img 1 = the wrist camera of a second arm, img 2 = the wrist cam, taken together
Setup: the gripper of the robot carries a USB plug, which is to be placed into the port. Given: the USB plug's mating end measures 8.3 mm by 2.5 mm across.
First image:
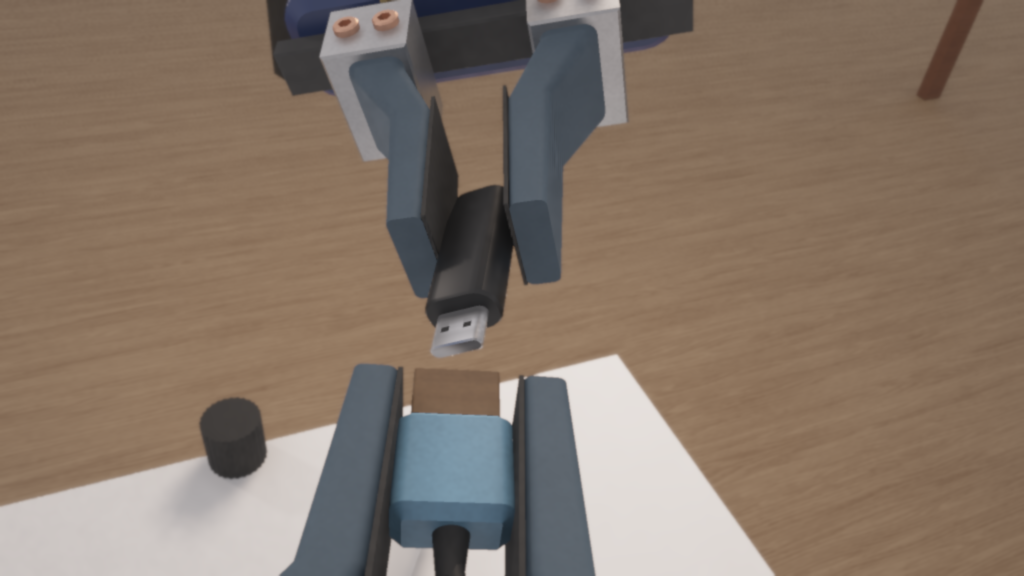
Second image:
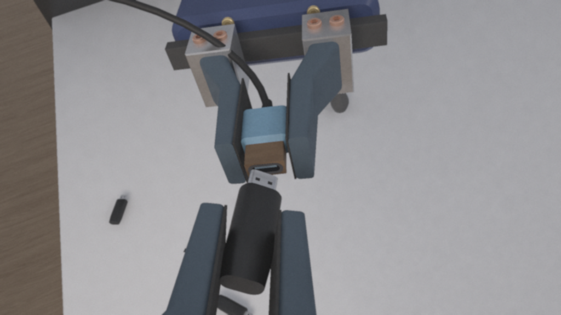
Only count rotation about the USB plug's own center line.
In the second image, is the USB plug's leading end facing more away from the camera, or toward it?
away

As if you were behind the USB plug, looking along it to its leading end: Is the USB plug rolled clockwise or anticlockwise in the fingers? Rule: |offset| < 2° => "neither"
clockwise

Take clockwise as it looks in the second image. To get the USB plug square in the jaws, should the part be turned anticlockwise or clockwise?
anticlockwise
